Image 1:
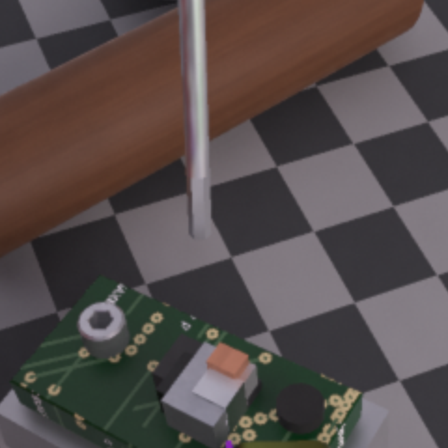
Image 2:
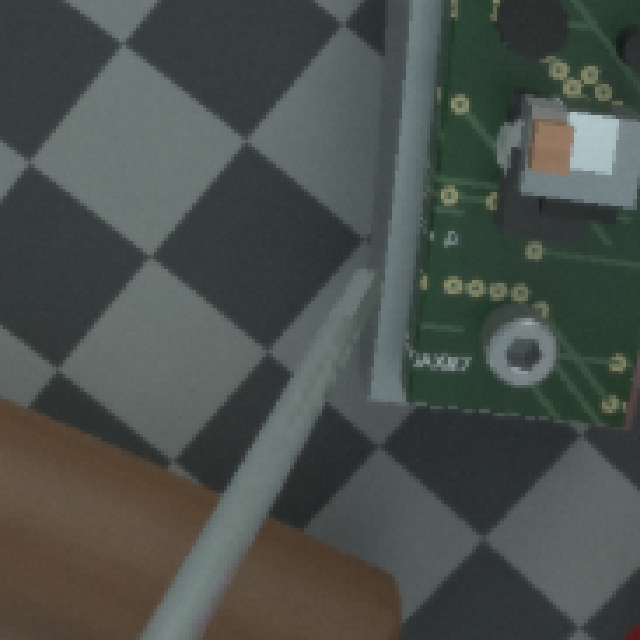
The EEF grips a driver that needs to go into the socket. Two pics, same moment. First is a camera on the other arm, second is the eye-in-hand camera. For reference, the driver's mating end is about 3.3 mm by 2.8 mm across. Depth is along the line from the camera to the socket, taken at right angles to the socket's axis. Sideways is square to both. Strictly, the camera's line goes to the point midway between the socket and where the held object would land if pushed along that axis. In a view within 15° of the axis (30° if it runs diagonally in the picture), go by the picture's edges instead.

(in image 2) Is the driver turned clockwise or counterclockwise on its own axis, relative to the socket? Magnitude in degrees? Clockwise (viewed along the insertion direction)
0°
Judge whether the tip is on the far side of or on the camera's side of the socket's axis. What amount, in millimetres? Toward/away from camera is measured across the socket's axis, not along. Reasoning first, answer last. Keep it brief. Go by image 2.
Image 2: tip at [366, 283], socket at [523, 355]
Image 1: tip at [200, 235], socket at [100, 319]
Let g be the gap along the axis, d the offset away from image 2's camera, and s the offset to the right in image 2
s ≈ -11.7 mm
In image 2 it looks -11.3 mm out along the axis: 0.41 g + 0.91 d + 0.09 s = -11.3
In image 1 it looks 7.3 mm out along the axis: 0.62 g + 0.32 d - 0.72 s = 7.3
Solving: g = 5.2 mm, d = -13.6 mm
So: camera's side, 13.6 mm
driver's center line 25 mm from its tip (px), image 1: [193, 68]
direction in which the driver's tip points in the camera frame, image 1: [0.06, 0.80, 0.60]
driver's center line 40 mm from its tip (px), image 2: [239, 515]
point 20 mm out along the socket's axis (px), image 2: [563, 447]
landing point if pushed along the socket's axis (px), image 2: [361, 264]
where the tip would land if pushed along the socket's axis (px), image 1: [203, 259]
